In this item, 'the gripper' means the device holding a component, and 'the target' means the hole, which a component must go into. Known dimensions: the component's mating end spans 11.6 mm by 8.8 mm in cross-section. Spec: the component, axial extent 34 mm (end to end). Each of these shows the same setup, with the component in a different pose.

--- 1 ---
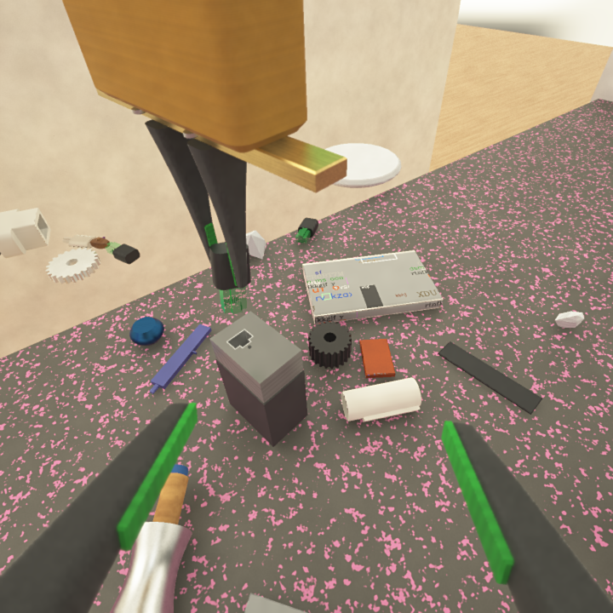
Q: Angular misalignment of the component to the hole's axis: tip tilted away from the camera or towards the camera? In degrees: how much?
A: 9° towards
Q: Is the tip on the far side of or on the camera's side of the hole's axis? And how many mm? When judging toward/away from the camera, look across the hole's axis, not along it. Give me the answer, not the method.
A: 4.8 mm to the camera's side
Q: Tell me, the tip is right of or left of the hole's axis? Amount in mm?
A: 0.8 mm right
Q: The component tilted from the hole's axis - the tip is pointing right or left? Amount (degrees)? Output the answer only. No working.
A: 7° left
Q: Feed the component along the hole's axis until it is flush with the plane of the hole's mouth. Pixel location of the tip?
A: [243, 344]

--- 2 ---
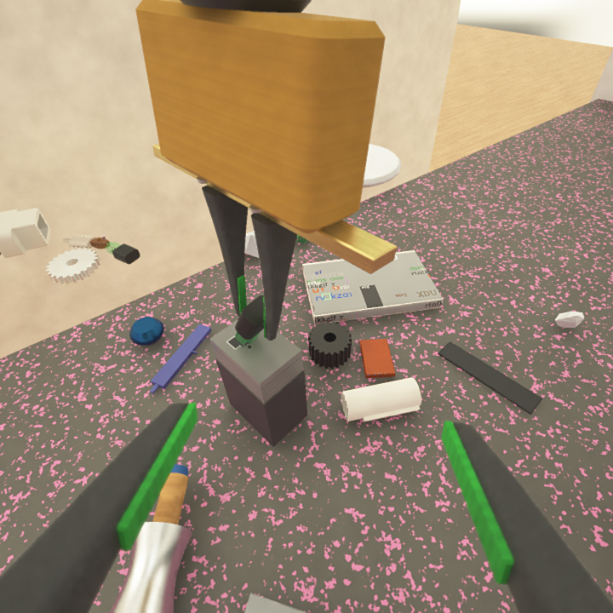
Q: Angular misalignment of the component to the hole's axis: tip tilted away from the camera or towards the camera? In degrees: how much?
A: 24° away
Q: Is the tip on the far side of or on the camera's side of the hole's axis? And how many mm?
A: 1.4 mm to the camera's side
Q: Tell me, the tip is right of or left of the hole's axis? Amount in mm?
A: 3.8 mm right
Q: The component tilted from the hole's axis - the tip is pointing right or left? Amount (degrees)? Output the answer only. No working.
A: 15° left
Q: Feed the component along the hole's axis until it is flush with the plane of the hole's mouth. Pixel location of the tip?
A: [247, 339]

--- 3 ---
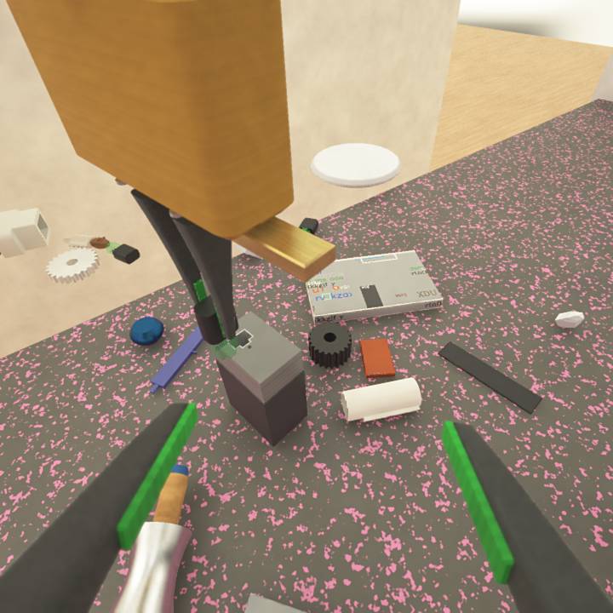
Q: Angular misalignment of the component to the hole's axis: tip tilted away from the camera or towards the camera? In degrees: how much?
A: 0°
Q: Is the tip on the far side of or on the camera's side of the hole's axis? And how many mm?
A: 16.4 mm to the camera's side
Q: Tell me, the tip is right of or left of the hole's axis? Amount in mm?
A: 8.6 mm left
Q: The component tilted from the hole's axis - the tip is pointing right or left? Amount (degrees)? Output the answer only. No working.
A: 0°
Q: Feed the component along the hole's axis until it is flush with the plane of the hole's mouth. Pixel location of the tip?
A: [230, 365]

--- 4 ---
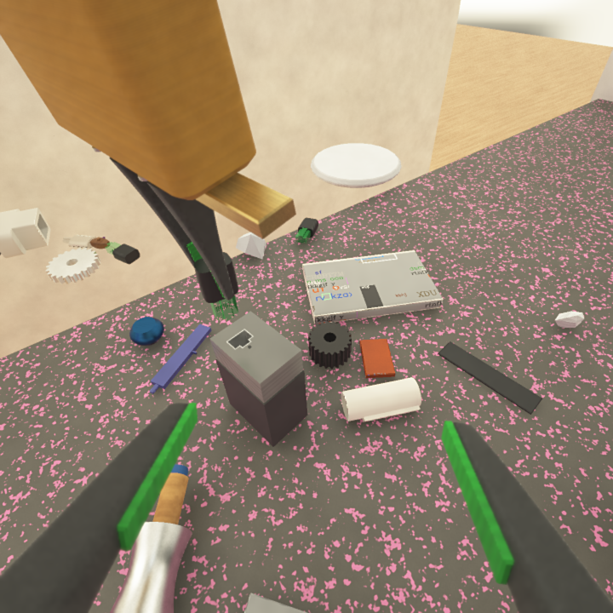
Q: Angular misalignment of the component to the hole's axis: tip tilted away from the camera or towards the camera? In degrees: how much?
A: 0°
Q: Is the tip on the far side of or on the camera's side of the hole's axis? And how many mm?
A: 0.3 mm to the camera's side
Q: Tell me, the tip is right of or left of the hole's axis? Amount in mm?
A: 3.8 mm left
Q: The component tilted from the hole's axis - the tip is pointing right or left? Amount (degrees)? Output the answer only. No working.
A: 0°
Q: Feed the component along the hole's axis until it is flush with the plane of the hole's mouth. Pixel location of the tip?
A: [233, 341]

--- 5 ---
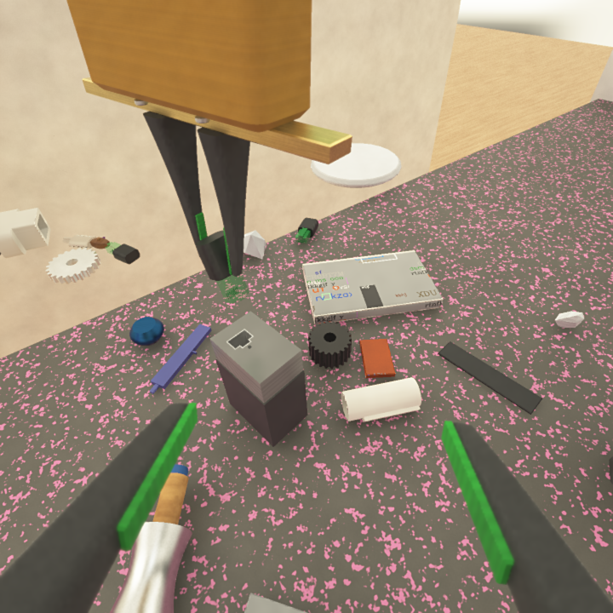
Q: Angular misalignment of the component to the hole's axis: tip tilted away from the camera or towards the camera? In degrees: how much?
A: 18° towards
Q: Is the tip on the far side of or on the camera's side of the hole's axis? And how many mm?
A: 2.4 mm to the far side
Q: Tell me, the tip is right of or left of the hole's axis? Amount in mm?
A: 3.9 mm right
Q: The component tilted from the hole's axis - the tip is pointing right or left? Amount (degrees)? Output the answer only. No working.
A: 9° right
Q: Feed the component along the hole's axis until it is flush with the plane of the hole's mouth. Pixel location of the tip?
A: [245, 334]

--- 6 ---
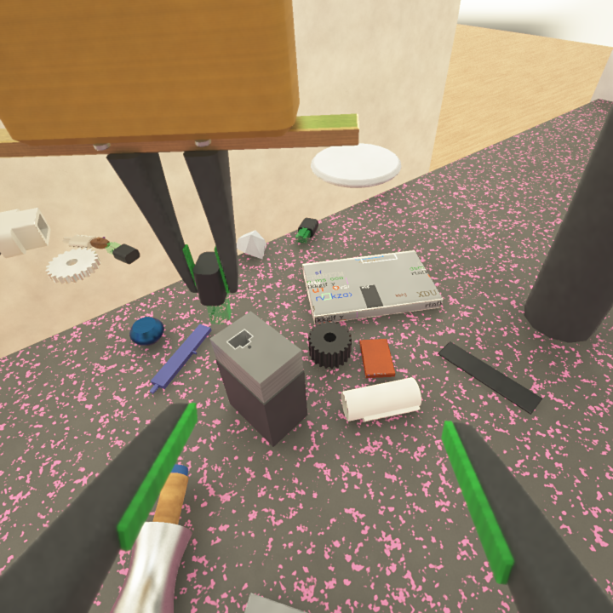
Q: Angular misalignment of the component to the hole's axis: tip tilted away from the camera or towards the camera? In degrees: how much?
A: 0°
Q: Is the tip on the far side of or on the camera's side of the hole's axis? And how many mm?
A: 4.9 mm to the camera's side
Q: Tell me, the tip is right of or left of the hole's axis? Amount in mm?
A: 7.2 mm left
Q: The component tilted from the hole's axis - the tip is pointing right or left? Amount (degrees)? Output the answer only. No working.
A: 2° left
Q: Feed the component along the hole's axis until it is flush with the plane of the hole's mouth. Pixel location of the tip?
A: [229, 348]

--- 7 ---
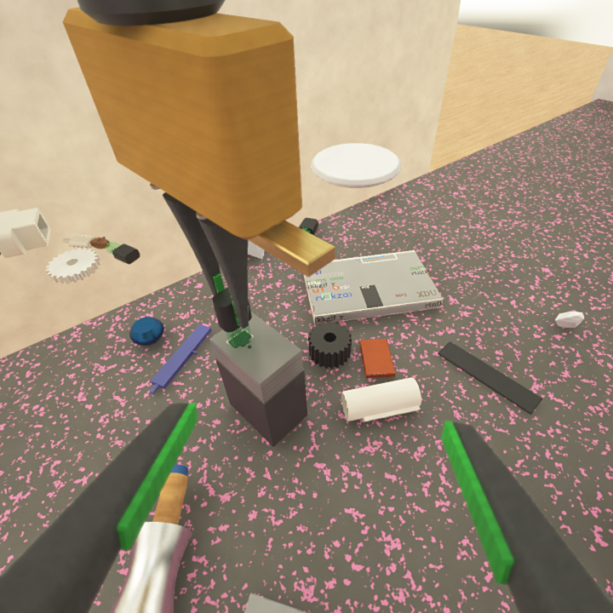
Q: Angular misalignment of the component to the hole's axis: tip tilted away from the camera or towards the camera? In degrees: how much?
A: 0°
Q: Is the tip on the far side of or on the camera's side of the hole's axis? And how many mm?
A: 0.0 mm
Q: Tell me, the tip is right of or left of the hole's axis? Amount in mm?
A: 0.0 mm
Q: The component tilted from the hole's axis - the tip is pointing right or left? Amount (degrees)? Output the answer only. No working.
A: 0°
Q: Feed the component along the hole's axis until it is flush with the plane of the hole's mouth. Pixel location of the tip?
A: [240, 339]

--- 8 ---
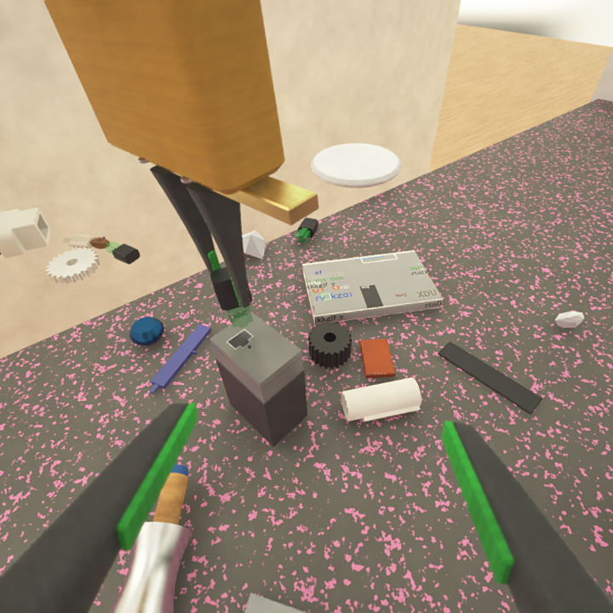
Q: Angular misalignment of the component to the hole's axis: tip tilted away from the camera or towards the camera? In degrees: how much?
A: 3° towards
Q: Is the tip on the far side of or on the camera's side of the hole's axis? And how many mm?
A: 4.4 mm to the far side
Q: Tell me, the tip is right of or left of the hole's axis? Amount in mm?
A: 3.7 mm right
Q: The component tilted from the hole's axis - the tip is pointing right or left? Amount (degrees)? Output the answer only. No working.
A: 4° right
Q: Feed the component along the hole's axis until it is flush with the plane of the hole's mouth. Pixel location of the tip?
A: [245, 332]
